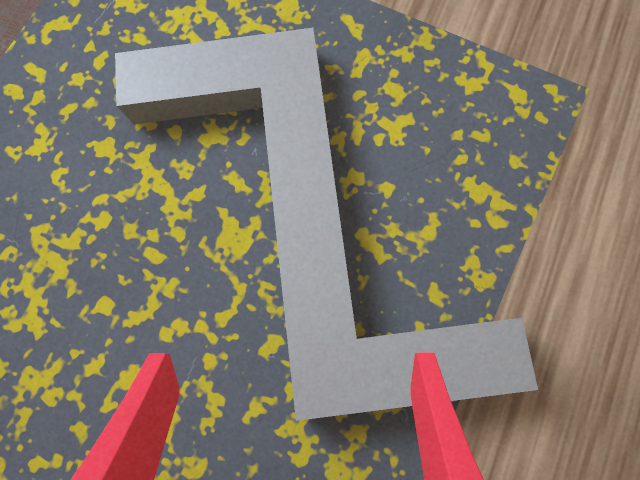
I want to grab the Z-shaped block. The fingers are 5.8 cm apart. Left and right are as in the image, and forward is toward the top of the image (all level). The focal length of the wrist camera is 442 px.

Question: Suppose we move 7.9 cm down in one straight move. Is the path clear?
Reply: No.

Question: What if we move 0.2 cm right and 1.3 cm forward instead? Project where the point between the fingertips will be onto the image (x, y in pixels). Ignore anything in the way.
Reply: (300, 318)

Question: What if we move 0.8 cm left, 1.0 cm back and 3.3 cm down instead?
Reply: (275, 396)

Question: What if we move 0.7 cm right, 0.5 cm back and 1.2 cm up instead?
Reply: (318, 399)

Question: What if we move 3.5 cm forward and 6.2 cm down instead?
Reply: (308, 268)

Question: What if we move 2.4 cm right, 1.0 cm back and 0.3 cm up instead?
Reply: (394, 416)

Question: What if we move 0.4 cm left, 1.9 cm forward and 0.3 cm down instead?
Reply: (277, 293)

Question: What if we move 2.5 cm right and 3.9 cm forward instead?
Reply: (392, 215)
